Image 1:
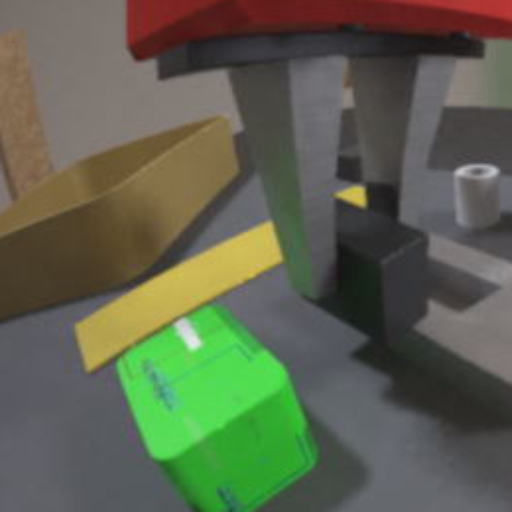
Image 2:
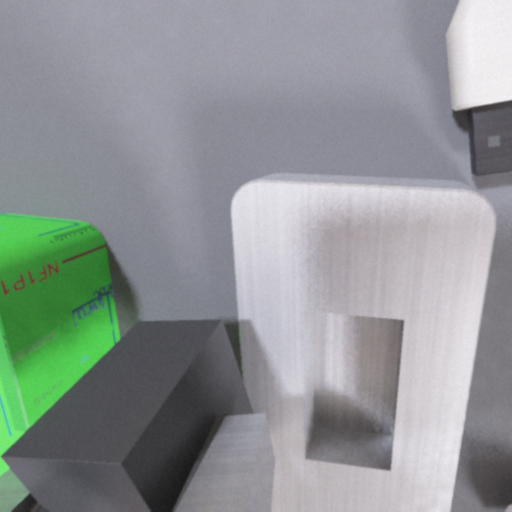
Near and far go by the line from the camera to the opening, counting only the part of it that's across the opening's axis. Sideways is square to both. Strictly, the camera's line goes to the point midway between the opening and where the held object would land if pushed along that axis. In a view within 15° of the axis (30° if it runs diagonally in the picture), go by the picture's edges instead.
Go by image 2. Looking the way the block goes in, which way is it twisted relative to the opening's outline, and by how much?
Counterclockwise, 8°
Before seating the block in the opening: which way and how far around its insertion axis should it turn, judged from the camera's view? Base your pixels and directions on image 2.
clockwise 8°
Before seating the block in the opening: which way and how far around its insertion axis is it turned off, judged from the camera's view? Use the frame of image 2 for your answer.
counterclockwise 8°
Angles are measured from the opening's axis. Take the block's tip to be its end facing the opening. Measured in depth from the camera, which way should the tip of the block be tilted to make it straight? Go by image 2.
Away from the camera
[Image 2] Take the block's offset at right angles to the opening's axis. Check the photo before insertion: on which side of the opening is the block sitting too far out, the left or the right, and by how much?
The left, 28.0 mm
